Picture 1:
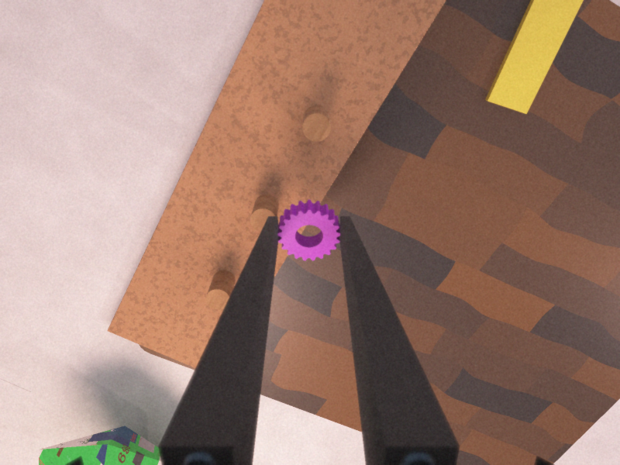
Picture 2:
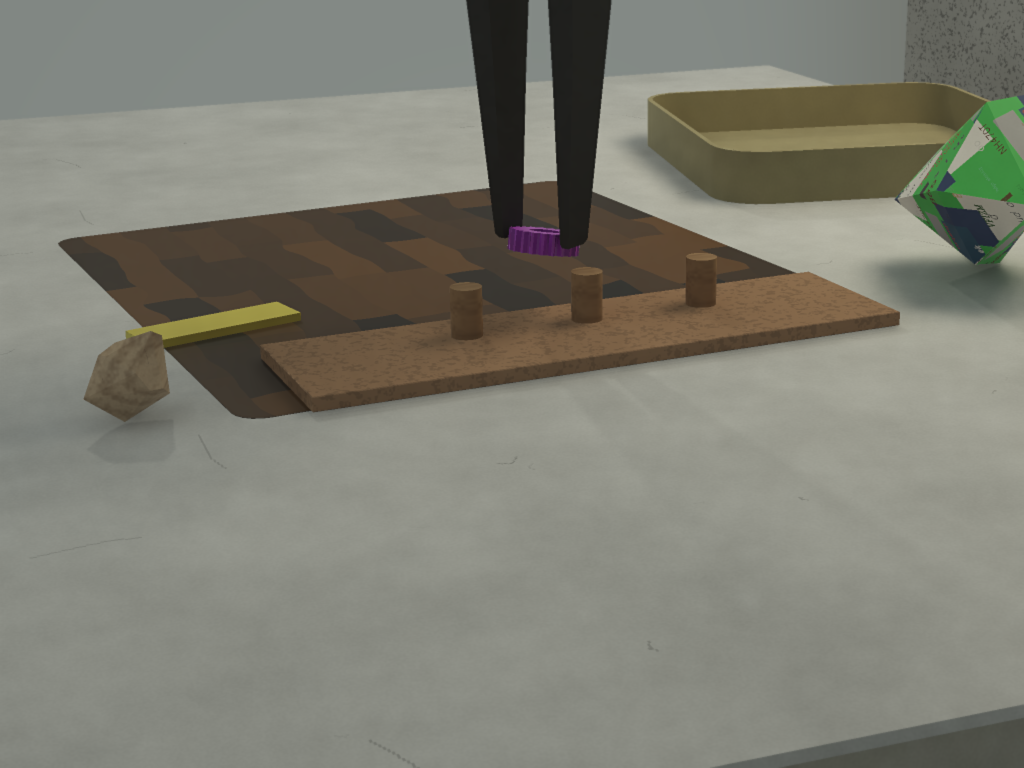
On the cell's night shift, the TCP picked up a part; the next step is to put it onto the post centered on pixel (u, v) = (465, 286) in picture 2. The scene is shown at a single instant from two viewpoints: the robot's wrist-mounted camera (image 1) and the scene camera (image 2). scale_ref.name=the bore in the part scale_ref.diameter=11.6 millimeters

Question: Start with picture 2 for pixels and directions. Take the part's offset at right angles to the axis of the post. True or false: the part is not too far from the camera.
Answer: False
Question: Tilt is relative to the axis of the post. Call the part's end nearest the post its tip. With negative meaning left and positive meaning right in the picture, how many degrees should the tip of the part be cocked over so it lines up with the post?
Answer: 6°
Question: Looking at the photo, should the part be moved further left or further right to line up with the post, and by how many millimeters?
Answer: Further left, 27.9 mm
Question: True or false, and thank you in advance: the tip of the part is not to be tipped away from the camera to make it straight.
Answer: False
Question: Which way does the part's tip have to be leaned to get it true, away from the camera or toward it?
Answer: Away
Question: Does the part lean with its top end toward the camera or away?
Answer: away
